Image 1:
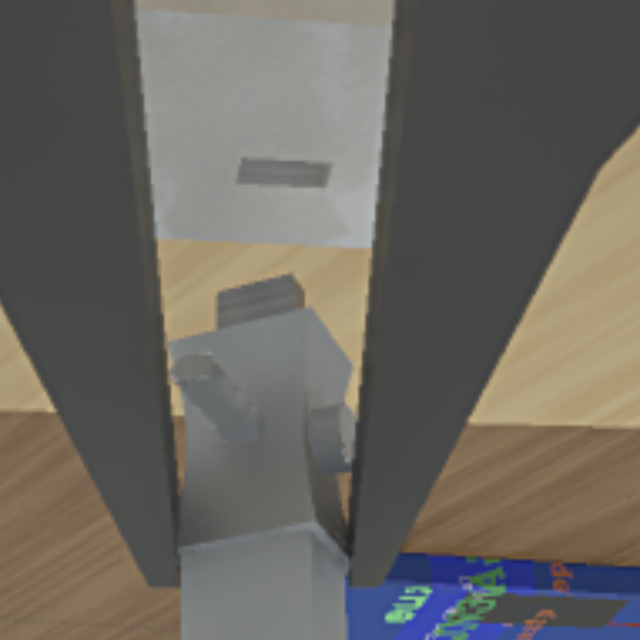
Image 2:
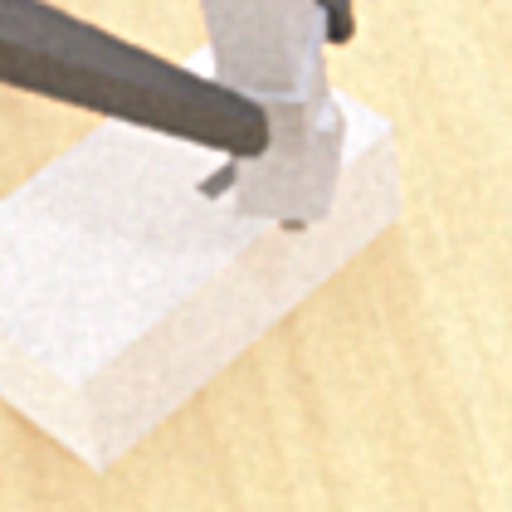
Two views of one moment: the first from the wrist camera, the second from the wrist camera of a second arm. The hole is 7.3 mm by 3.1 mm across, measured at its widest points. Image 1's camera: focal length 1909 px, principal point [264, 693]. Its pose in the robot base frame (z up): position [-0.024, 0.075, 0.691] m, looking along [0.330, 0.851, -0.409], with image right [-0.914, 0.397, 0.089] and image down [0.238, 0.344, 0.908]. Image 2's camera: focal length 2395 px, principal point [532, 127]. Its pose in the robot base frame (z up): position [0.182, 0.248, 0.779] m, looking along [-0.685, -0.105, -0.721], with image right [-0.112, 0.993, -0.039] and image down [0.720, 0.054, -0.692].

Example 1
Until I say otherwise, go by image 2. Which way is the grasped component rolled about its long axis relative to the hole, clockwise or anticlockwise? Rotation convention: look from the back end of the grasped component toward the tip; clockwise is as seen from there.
Anticlockwise
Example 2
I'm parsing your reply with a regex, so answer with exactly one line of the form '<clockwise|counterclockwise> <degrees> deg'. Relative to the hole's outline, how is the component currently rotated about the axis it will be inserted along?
counterclockwise 34 deg
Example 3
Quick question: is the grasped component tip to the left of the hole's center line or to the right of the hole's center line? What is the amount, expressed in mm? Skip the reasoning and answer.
Right, 6.9 mm
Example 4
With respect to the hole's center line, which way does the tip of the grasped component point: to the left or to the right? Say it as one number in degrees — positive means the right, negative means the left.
1
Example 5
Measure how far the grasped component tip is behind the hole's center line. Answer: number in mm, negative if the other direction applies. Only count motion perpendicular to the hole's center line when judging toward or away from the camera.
-8.9
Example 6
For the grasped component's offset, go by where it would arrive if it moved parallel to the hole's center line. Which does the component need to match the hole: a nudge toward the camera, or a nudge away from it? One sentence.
It needs a nudge away from the camera.
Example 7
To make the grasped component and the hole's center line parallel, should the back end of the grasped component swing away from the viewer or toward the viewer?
Away
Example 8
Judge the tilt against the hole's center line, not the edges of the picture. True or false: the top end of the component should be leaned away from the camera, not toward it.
True
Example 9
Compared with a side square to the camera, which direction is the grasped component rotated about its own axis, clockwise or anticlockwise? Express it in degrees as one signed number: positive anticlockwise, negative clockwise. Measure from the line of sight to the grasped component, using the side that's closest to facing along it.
-19
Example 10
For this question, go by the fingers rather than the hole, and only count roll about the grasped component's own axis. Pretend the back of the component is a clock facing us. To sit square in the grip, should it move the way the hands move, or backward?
It should move the way the hands move, 23°.
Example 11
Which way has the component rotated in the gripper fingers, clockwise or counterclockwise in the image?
Counterclockwise
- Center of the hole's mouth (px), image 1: [284, 173]
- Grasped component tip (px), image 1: [260, 289]
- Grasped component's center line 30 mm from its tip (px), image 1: [264, 617]
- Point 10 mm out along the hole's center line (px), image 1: [296, 277]
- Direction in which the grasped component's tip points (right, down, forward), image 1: [-0.01, -0.93, 0.38]
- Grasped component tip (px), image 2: [300, 206]
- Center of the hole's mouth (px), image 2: [228, 174]
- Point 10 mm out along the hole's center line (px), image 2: [215, 109]
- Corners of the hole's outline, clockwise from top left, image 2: [193, 188], [242, 148], [262, 161], [213, 201]
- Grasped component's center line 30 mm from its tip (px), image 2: [261, 14]
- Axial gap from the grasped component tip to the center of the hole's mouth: 2.8 mm
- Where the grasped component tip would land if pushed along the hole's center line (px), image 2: [303, 224]
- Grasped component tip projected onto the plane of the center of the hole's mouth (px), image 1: [257, 262]
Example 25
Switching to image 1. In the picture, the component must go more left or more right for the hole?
More right
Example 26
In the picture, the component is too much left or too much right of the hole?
Too much left
